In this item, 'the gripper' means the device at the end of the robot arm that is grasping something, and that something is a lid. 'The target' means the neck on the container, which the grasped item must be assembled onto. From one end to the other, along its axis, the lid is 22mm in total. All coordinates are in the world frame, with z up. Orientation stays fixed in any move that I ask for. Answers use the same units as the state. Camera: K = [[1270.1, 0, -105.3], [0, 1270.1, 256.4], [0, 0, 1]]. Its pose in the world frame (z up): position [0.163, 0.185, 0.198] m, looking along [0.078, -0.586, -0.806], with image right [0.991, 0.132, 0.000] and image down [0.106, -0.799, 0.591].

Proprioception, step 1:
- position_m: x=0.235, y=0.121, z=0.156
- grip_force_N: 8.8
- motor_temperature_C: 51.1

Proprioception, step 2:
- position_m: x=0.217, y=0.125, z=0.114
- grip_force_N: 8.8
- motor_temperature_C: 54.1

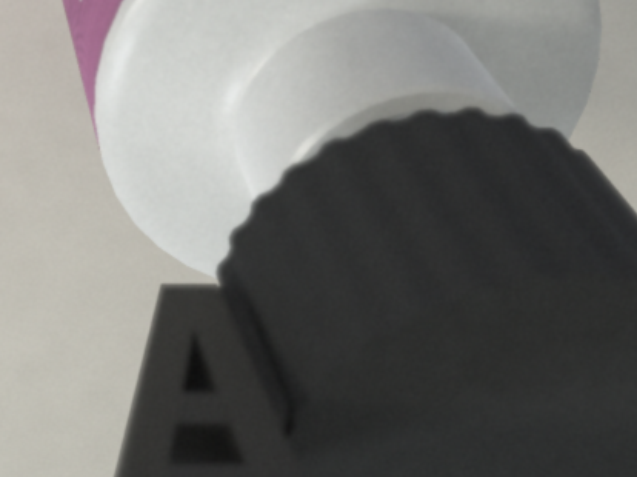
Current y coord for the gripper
0.125 m
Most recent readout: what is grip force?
8.8 N
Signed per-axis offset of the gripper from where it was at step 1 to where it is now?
x=-0.018, y=0.004, z=-0.042
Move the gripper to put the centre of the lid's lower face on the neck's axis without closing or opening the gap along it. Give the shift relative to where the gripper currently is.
x=0.005, y=-0.002, z=0.000
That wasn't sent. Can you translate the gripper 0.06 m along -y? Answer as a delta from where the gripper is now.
x=0.000, y=-0.060, z=0.000
